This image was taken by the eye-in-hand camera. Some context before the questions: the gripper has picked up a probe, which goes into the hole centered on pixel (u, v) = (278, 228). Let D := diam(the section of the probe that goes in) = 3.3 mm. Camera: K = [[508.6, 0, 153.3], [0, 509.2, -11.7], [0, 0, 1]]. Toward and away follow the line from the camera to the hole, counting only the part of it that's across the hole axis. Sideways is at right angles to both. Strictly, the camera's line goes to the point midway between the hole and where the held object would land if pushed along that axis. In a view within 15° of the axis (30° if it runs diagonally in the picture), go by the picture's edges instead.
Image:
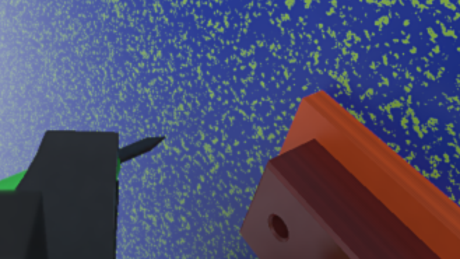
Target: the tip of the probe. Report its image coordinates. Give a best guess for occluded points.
(165, 137)
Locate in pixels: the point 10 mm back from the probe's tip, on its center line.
(129, 152)
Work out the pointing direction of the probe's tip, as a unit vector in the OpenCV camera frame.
[0.85, -0.21, 0.49]
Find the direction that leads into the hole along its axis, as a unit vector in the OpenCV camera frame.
[0.83, -0.16, 0.53]
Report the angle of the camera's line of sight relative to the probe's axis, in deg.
65°
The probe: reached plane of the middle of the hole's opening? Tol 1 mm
no
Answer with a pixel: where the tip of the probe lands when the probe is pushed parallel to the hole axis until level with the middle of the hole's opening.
(214, 118)
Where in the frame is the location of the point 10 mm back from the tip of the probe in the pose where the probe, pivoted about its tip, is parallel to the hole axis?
(130, 150)
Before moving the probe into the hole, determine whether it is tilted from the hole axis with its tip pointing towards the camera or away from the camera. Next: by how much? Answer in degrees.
towards, 4°
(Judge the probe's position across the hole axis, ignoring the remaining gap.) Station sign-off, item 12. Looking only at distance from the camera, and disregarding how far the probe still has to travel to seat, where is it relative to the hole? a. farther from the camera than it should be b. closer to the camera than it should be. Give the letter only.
a
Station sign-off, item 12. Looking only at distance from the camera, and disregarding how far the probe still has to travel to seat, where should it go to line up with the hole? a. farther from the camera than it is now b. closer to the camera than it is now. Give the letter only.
b
